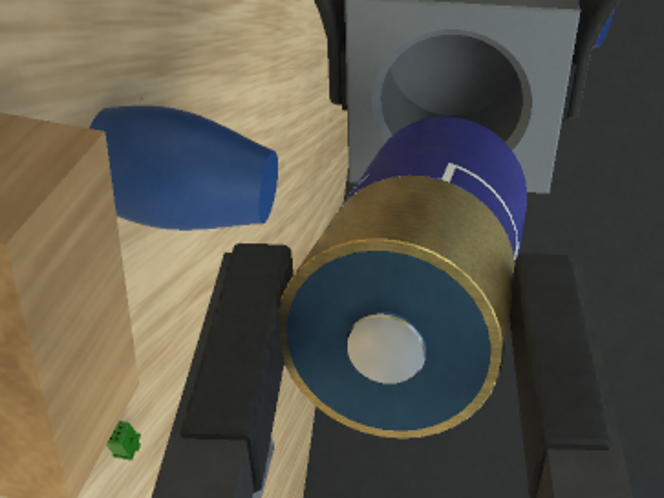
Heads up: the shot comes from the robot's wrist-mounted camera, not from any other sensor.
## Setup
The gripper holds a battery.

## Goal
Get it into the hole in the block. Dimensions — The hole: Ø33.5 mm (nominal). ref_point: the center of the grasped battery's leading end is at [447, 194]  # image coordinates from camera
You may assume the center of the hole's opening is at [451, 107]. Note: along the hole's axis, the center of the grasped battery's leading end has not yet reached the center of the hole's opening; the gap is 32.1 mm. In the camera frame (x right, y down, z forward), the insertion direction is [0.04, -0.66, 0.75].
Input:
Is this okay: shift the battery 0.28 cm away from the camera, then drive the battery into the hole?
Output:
No. That move goes the wrong way. Tilt the battery's rear end 7° right and 13° away from the camera, pivoting on its tip. Move the battery 0.28 cm toward the camera. Then guide it straight in.
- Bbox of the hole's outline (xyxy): [380, 38, 523, 168]
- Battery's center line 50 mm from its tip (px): [401, 309]
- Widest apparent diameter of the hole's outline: 143 px
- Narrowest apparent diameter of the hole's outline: 129 px
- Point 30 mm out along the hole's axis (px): [449, 177]
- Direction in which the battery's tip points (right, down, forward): [0.16, -0.47, 0.87]
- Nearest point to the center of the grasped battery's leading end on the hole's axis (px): [449, 183]
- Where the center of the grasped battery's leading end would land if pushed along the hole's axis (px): [449, 118]
